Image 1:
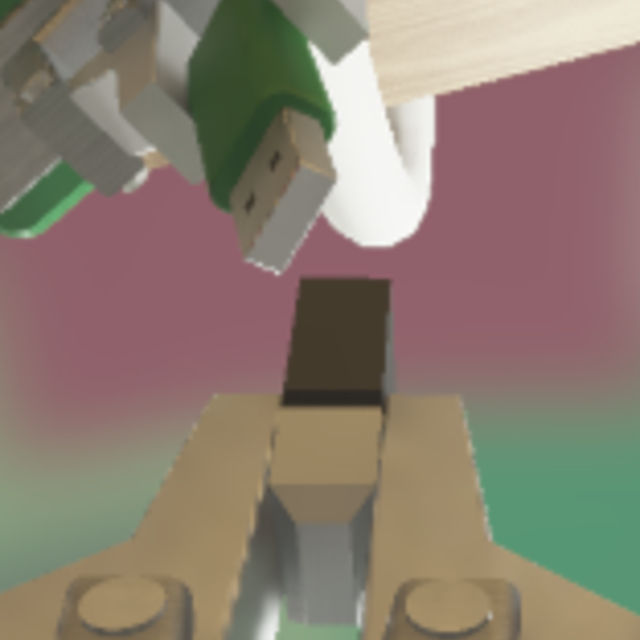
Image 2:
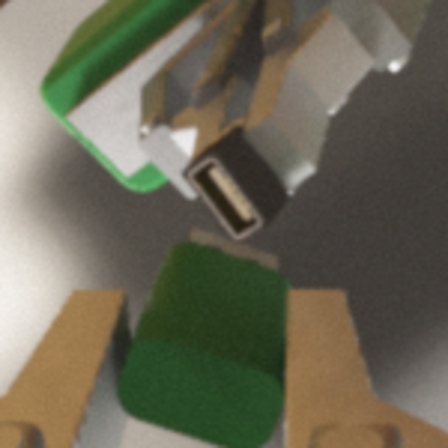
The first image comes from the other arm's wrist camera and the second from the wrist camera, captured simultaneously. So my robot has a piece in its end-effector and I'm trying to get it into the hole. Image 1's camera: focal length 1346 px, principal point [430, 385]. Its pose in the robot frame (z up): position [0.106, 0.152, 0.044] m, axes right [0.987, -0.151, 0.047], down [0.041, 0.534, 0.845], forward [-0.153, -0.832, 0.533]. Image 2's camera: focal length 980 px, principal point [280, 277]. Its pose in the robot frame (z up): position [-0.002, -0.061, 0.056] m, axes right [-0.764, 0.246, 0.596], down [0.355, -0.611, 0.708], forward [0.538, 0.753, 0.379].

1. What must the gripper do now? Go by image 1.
Tilt the piece's tail end 14° right and 6° toward the camera, pivoting on its tip. Roll it 33° clockwise, as seen from its tail end. Shift the piece 6.8 mm right and 5.0 mm toward the camera. Then guide it straight in.

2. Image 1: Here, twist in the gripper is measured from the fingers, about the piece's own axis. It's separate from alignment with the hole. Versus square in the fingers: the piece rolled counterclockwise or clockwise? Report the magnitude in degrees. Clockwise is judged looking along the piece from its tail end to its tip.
Clockwise, 20°
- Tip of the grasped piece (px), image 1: [291, 220]
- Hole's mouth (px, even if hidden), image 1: [350, 348]
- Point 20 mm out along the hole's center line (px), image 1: [364, 208]
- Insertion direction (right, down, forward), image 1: [-0.02, 0.67, -0.74]
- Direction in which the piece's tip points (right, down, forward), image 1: [0.23, 0.61, -0.76]
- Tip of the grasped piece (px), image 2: [230, 256]
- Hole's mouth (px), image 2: [225, 198]
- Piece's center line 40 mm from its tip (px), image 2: [201, 393]
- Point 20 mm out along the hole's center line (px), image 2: [181, 251]
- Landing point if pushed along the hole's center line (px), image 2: [276, 194]
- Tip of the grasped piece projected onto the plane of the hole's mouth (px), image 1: [263, 381]
